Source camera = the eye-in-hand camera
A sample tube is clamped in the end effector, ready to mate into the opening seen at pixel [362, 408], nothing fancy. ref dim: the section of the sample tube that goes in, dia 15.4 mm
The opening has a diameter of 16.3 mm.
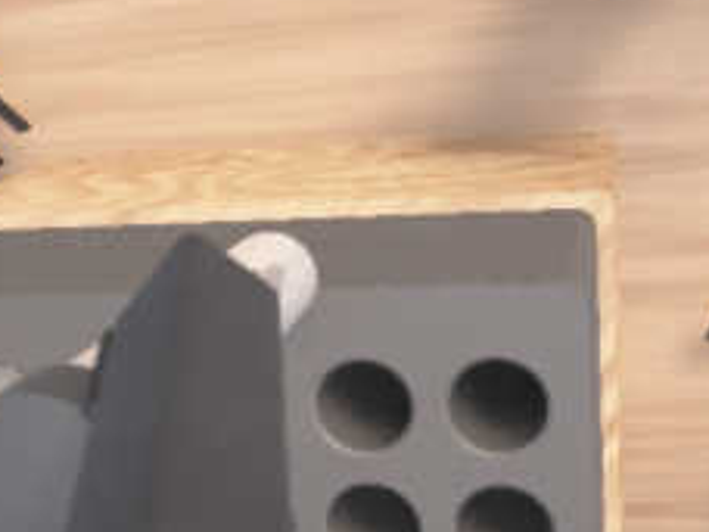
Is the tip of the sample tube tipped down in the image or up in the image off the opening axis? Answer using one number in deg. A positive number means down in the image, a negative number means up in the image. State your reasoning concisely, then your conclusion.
Tip at [271, 277]
50 mm back along its center line: [197, 345]
If it were straight, that would be at [180, 375]
The difference has a component of 31.7 px up in the image
At about 7.21 px/mm, that's 31.7 / 7.21 = 4.4 mm
Its back end leans asin(4.4 / 50) = 5° that way, so its tip points down in the image
Answer: 5
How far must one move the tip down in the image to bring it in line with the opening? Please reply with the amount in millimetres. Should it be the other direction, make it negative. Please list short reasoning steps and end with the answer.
Tip at [271, 277], opening at [362, 408]
Gap along the axis ≈ 0.8 mm
Pushed straight in, it lands at [272, 276]
Its miss has a component of 124.2 px up in the image
Scale that way ≈ 5.7 px/mm
Offset = 124.2 / 5.7 = 21.8 mm
Answer: 21.8
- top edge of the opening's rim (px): [363, 362]
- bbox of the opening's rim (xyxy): [315, 362, 410, 452]
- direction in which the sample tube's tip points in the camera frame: [0.21, -0.21, 0.96]
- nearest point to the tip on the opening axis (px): [361, 409]
